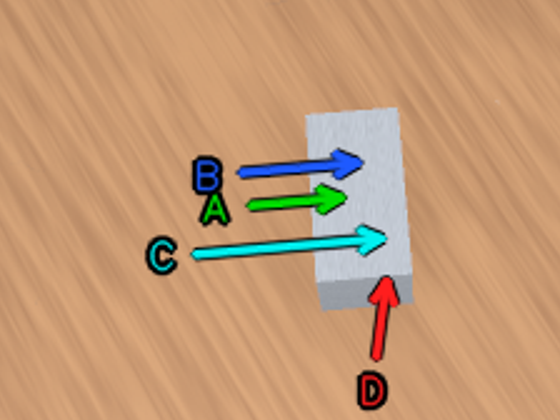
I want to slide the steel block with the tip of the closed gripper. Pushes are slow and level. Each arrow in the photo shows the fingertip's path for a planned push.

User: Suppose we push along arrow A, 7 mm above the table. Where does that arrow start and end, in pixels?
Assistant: From (251, 205) to (340, 197)

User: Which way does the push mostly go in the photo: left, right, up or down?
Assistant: right

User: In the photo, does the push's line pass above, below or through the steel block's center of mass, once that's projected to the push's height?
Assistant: Above it

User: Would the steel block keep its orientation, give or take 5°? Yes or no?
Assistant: No
